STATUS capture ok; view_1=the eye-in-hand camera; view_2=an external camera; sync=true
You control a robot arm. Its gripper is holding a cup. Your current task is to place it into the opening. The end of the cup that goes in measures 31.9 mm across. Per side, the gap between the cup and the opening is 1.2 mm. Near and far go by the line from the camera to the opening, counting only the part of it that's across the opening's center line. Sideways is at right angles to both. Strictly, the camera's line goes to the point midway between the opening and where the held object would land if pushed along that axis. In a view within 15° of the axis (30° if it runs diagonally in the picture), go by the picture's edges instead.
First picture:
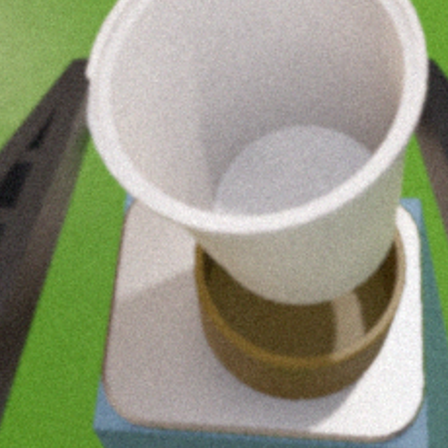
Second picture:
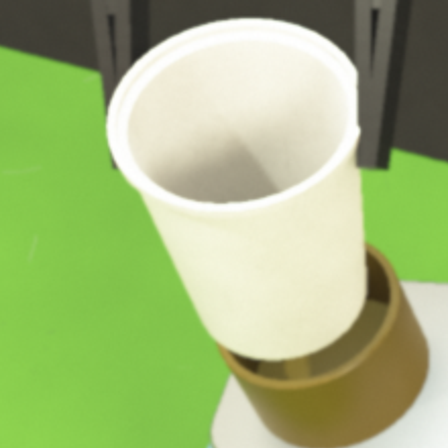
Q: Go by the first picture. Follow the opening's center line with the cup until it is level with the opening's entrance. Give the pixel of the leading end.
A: [299, 234]
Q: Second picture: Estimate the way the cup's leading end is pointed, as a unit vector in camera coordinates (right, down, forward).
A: [0.01, 0.55, 0.84]
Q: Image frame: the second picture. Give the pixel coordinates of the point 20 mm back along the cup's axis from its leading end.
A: [264, 223]
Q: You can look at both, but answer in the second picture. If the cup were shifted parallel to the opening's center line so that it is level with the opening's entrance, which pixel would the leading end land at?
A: [300, 326]
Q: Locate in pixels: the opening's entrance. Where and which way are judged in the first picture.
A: [300, 258]
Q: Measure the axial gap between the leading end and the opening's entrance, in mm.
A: 11.2 mm
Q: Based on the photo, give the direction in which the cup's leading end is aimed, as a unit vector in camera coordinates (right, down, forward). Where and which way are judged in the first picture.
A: [0.17, 0.52, 0.83]
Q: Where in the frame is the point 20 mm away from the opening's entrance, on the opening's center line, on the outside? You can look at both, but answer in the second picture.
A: [272, 245]
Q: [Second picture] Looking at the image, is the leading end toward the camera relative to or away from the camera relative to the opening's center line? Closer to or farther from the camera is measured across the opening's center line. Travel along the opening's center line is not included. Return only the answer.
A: Toward
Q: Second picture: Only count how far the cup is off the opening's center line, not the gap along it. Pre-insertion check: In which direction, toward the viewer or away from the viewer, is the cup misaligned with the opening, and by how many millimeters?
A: Toward the viewer, 3.5 mm
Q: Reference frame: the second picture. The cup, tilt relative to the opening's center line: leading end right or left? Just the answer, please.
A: Left
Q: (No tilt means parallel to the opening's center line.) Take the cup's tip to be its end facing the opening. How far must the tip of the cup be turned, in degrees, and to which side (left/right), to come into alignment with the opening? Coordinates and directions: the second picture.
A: 9 degrees, right
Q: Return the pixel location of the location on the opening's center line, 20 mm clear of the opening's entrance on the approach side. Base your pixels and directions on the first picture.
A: [305, 212]
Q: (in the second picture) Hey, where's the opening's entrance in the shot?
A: [306, 308]
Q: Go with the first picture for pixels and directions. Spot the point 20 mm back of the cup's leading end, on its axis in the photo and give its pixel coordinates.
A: [285, 161]
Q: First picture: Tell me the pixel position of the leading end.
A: [302, 209]
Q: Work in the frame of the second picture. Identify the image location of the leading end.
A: [281, 291]
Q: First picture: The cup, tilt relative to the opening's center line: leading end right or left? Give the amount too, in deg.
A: Right, 9 degrees
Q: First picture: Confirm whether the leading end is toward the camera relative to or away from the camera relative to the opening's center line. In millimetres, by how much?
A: Away, 4.3 mm
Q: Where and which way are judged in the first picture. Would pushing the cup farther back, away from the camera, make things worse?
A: Yes
